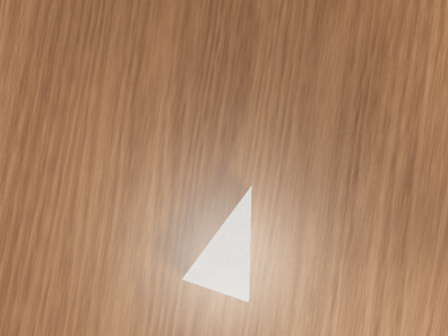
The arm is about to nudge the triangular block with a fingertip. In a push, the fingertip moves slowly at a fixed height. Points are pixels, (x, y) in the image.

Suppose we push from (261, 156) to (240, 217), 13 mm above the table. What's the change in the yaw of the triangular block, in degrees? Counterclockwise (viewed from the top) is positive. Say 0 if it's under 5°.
0
